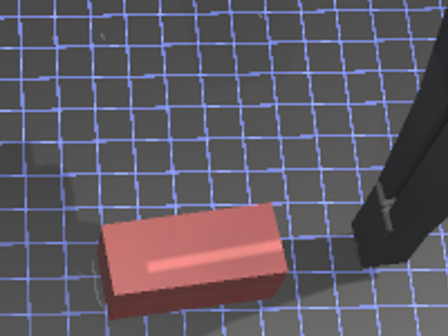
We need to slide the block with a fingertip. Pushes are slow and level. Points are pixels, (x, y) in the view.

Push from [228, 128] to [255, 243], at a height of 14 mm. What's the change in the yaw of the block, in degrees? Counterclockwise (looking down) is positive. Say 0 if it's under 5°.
-31
